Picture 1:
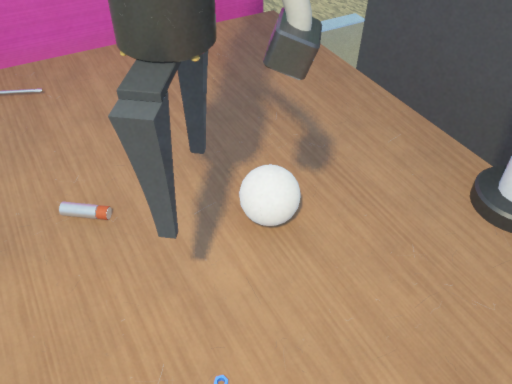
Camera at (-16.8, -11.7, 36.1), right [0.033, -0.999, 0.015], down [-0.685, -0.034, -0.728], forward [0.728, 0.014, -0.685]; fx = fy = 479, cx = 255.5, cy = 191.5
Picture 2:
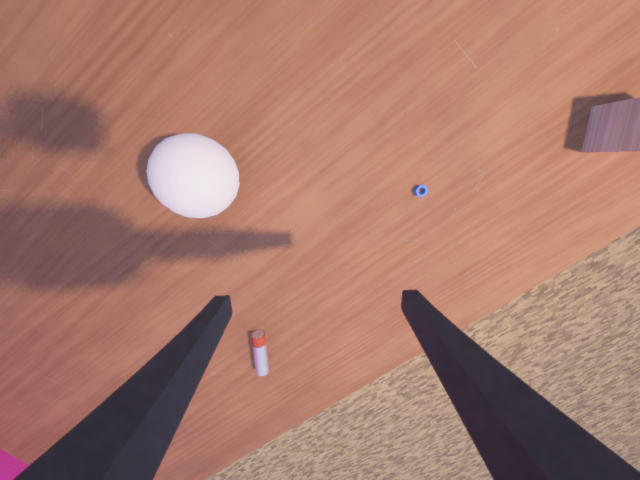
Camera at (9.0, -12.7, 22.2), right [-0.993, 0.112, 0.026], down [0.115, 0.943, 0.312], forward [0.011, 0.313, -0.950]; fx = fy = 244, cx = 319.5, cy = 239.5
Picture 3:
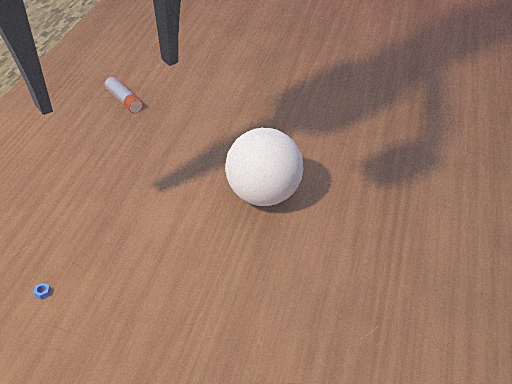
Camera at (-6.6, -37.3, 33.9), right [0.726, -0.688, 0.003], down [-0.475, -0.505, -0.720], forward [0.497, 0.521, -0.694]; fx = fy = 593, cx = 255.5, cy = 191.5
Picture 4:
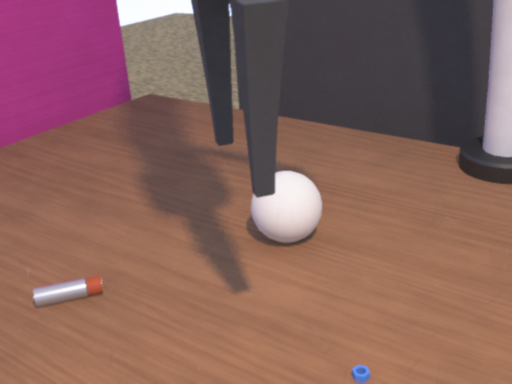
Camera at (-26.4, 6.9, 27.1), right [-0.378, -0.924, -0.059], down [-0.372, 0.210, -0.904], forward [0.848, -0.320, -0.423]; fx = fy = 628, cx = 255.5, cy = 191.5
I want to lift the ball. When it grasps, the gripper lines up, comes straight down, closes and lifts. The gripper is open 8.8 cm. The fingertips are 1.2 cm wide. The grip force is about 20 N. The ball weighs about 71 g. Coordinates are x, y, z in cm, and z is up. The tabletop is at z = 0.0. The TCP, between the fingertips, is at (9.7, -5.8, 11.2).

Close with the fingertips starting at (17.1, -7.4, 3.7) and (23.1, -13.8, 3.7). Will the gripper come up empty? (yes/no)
yes
